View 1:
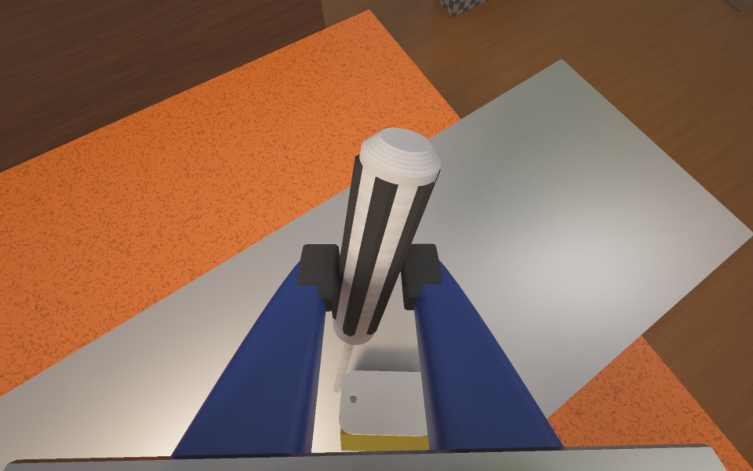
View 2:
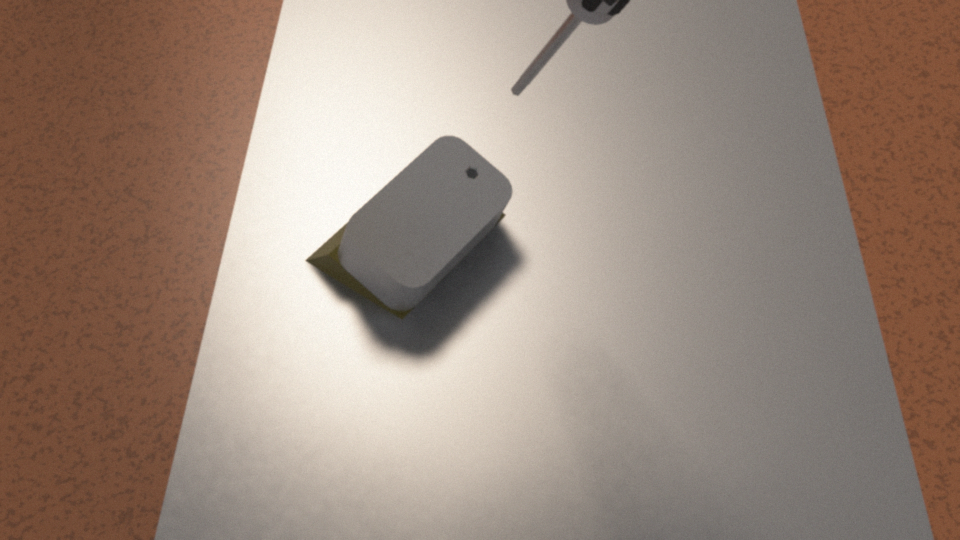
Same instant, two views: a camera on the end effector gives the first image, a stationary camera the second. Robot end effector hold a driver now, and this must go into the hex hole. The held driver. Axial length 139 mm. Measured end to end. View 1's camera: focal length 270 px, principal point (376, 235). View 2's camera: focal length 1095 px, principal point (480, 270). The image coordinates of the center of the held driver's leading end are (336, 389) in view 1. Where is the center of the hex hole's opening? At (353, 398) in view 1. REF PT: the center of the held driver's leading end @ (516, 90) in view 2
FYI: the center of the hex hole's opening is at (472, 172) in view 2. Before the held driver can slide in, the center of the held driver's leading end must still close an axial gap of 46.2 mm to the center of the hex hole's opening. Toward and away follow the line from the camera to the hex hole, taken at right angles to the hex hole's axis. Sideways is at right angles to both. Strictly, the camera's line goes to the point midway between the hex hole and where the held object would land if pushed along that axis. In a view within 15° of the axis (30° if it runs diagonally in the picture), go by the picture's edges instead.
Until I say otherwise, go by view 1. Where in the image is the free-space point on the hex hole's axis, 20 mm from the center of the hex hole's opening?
(351, 394)
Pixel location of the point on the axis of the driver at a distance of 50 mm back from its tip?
(348, 348)
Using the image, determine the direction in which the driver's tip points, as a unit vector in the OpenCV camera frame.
[-0.19, 0.71, 0.67]
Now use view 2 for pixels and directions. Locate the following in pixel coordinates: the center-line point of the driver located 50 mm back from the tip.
(566, 29)
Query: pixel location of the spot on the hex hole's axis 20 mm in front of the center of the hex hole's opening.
(486, 144)
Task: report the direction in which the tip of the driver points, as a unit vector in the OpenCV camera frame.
[-0.27, 0.21, 0.94]
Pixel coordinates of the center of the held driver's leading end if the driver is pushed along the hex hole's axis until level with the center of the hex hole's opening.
(480, 161)
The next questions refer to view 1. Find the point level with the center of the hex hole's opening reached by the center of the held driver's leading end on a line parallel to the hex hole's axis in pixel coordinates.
(343, 400)
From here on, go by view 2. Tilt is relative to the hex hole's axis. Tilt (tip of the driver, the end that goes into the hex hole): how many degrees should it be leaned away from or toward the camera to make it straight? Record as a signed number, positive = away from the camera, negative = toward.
-12.1°
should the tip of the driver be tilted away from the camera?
no
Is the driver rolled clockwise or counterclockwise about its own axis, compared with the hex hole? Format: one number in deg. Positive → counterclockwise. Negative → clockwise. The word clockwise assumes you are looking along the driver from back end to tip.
2.2
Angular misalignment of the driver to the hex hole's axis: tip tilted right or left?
left
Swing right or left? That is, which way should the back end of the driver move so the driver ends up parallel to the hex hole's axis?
left
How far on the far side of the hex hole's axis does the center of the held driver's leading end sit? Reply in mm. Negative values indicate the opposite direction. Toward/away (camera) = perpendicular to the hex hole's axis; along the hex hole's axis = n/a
6.3
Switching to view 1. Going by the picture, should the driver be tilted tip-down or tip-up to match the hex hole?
tip-up
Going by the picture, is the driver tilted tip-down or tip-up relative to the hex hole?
tip-down
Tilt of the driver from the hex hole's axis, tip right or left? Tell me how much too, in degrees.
left, 10.1°
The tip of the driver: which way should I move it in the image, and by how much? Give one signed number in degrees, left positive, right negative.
-10.1°
